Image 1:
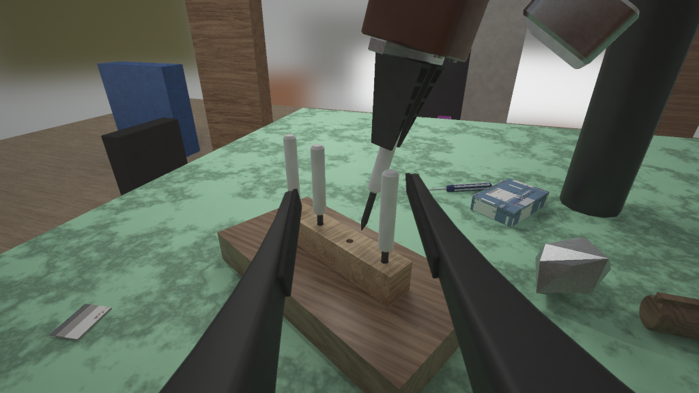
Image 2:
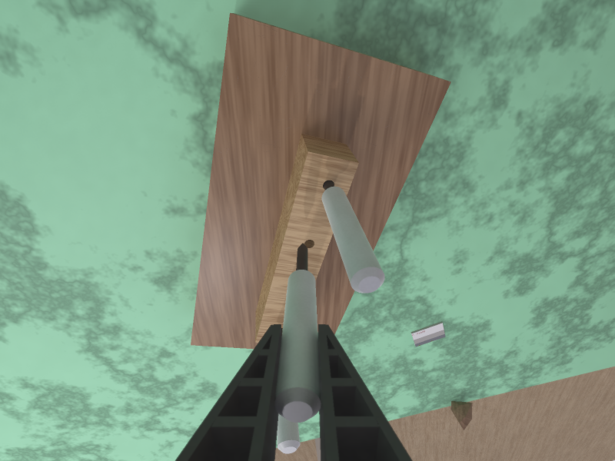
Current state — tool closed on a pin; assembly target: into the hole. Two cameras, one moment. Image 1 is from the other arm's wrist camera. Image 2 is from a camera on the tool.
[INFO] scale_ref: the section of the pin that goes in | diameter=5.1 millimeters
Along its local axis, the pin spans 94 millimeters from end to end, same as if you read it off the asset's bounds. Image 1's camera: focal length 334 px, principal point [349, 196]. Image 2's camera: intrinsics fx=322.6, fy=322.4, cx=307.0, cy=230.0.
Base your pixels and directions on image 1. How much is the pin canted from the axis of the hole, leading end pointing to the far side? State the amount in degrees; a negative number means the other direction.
-1

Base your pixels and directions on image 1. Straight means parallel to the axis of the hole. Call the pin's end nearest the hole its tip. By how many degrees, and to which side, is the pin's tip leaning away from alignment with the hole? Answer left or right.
14 degrees, left

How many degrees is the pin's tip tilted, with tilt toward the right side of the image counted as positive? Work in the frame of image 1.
-14°
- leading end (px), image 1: [361, 230]
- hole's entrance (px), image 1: [349, 241]
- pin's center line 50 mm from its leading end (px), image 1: [380, 172]
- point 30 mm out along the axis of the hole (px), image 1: [350, 207]
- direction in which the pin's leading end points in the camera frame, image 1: [-0.24, 0.87, 0.44]
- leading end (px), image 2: [302, 243]
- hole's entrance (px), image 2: [309, 244]
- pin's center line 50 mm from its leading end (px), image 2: [301, 301]
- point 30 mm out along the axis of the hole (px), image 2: [317, 281]
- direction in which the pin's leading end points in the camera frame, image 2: [0.00, -0.37, 0.93]
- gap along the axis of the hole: 10 mm
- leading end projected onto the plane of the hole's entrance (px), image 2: [300, 232]
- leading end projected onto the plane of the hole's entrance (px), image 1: [361, 241]

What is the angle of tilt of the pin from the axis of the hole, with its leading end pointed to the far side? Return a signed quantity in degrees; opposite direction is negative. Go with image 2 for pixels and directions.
13

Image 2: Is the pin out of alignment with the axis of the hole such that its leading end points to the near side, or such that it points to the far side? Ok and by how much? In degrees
far side, 13 degrees
